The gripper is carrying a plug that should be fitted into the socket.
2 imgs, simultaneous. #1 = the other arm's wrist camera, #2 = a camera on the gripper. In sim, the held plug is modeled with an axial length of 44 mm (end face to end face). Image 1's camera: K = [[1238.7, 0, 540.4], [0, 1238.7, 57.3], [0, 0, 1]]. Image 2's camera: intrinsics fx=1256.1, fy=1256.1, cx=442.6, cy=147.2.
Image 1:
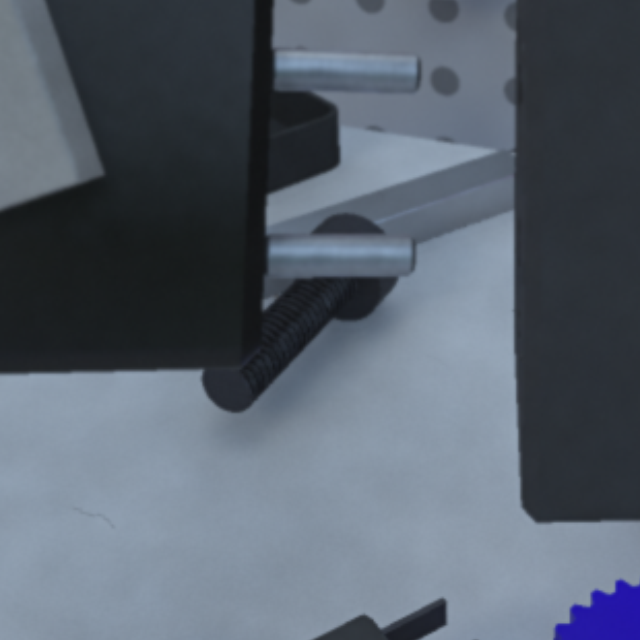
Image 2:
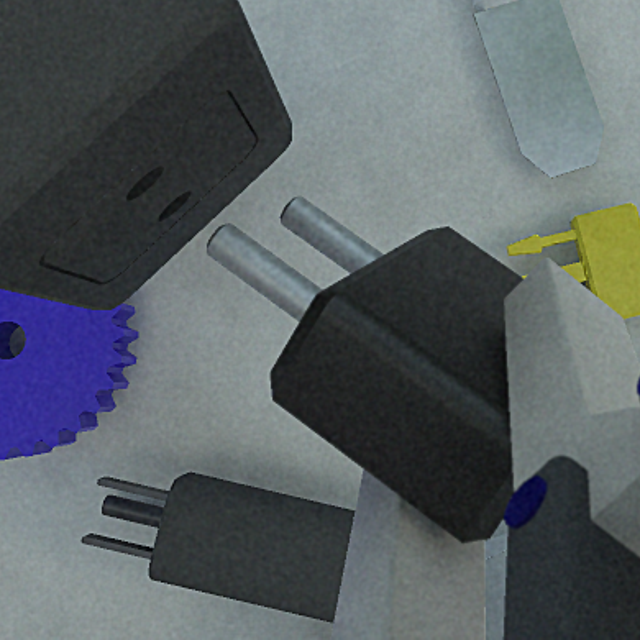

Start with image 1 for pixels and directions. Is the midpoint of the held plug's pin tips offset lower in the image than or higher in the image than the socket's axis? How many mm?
Higher, 0.4 mm

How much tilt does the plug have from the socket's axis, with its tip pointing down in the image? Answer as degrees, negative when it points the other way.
1

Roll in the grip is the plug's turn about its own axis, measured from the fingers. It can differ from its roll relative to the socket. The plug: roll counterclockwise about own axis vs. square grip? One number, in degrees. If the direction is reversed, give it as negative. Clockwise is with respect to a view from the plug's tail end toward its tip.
2

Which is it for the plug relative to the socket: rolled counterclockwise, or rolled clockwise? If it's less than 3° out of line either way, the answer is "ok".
Counterclockwise

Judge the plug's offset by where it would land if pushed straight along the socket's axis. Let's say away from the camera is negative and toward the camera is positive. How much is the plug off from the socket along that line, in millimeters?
+7.0 mm

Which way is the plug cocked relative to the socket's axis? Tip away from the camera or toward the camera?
Away

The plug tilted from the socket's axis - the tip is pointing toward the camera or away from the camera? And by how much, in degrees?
Away, 12°
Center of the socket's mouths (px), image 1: (519, 167)
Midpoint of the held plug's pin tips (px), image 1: (416, 164)
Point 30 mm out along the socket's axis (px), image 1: (246, 169)
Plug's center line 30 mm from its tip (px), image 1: (115, 159)
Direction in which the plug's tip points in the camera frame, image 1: [0.97, 0.04, 0.25]
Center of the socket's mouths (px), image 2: (160, 195)
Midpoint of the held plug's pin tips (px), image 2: (254, 221)
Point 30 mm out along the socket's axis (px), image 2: (328, 371)
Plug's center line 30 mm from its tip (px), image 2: (457, 367)
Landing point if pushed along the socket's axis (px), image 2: (192, 156)
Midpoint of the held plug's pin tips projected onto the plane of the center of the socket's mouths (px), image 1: (521, 163)
